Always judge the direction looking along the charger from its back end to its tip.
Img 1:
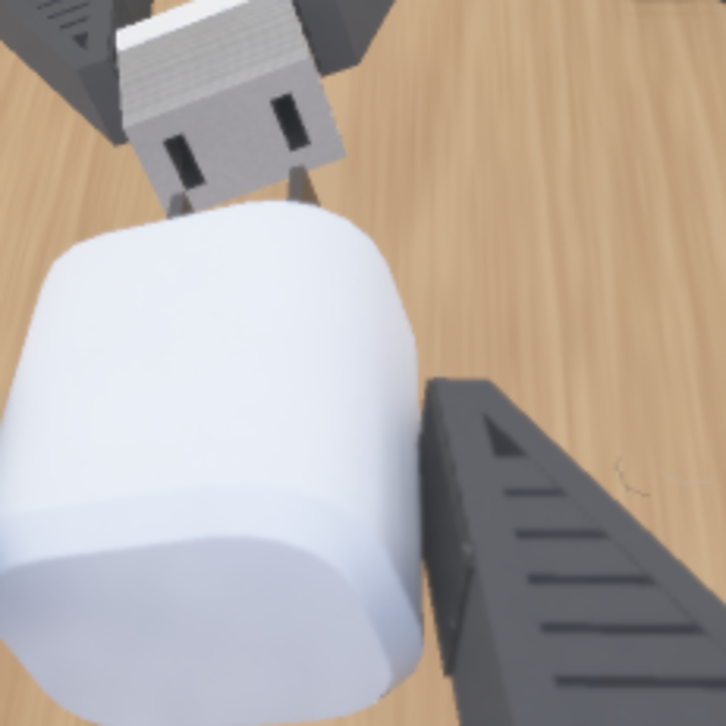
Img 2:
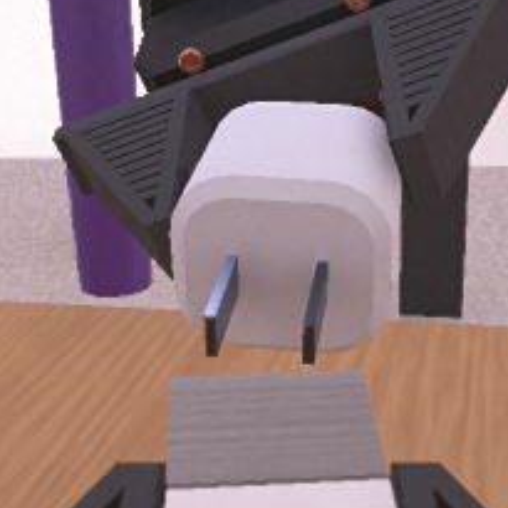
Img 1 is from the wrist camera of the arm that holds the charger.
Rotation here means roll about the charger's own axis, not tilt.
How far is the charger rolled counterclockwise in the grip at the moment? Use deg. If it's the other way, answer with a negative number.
+21

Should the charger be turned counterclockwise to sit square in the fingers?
no

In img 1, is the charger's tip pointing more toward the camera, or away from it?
away
